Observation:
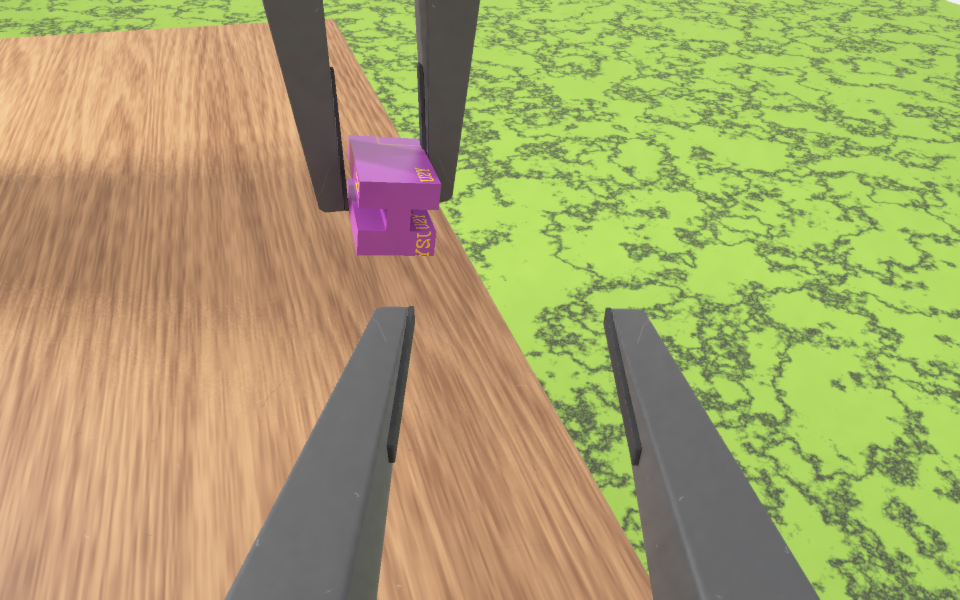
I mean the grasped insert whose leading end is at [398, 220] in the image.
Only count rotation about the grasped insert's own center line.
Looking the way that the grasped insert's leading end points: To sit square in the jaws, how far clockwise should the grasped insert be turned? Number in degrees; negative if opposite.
7
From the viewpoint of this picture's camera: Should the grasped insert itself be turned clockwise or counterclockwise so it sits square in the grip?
counterclockwise
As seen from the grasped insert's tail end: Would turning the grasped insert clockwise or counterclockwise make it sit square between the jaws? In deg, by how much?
clockwise, 7°
